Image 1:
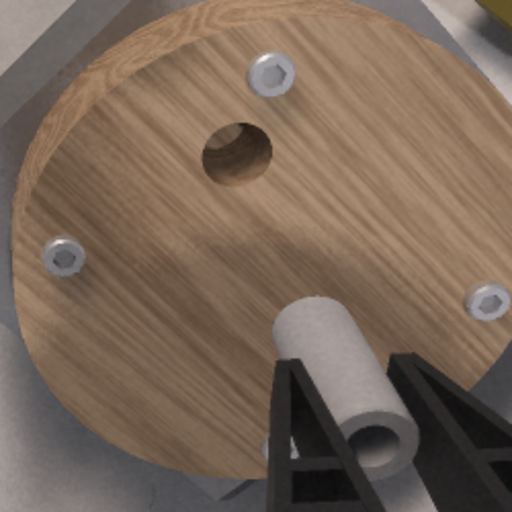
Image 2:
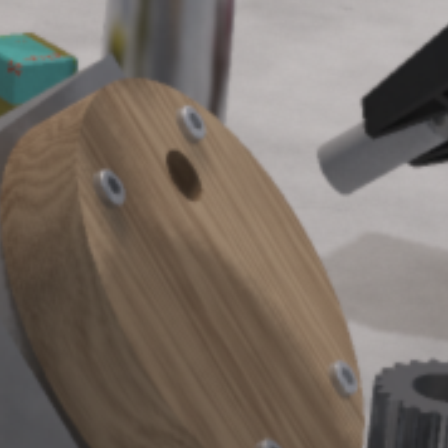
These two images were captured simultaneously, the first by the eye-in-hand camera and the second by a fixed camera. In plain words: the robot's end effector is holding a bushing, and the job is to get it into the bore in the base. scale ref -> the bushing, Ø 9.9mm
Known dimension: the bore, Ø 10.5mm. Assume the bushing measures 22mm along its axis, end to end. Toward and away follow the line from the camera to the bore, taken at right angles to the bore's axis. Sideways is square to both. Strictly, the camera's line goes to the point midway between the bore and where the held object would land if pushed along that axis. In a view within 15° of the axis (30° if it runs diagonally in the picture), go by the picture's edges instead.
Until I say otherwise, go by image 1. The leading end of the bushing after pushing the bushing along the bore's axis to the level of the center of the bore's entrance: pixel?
(252, 228)
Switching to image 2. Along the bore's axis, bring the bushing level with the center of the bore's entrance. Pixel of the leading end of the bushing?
(204, 239)
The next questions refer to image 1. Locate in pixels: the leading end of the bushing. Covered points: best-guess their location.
(312, 329)
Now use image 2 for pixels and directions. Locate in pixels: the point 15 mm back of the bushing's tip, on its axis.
(403, 131)
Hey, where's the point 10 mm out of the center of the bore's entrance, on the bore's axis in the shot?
(228, 151)
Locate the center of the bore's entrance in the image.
(184, 175)
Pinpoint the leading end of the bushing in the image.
(334, 169)
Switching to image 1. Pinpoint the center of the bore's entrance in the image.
(237, 155)
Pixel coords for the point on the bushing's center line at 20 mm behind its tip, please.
(366, 434)
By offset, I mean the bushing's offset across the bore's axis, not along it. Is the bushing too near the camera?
No
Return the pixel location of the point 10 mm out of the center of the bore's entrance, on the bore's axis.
(254, 182)
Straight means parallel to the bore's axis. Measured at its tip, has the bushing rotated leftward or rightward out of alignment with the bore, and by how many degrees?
Rightward, 2°
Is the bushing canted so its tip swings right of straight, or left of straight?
Right
